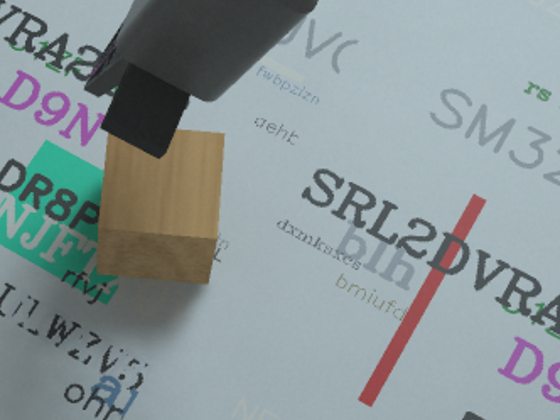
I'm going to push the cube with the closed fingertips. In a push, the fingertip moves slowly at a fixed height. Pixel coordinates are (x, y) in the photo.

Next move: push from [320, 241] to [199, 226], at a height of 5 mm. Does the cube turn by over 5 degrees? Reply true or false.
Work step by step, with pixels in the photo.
In the photo, it goes mostly left.
The center of mass is at [159, 205]. Projected to the push's height, it's at [157, 222].
The push's line passes through the center of mass.
Pushing left, through the center of mass, slides it with almost no turn.
Answer: false
